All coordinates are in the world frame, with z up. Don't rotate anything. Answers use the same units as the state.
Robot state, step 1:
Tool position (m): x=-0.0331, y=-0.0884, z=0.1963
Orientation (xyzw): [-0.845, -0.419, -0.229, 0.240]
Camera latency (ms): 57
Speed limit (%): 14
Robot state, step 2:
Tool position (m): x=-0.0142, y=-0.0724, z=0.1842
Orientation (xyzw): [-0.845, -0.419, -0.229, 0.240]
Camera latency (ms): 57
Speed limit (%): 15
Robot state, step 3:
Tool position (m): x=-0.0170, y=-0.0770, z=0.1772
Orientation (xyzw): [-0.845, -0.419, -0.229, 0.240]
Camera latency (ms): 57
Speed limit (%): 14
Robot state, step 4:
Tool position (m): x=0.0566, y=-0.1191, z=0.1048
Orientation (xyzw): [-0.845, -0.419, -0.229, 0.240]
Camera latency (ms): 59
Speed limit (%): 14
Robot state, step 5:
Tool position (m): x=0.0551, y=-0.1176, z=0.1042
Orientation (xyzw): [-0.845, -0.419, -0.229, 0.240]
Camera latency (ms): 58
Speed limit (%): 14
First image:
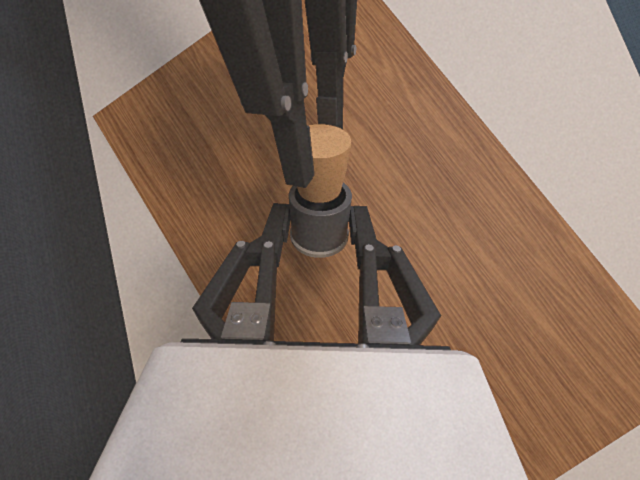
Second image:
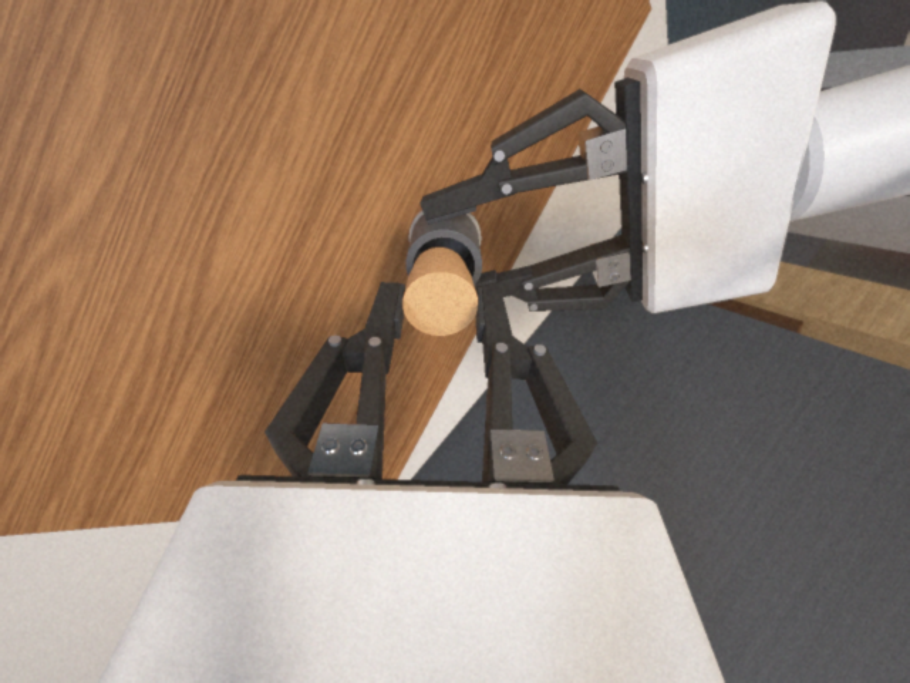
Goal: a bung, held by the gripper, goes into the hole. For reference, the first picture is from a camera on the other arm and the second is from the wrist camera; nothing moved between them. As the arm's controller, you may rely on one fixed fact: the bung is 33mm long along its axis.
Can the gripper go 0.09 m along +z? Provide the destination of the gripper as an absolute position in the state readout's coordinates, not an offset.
x=0.0551, y=-0.1176, z=0.1942
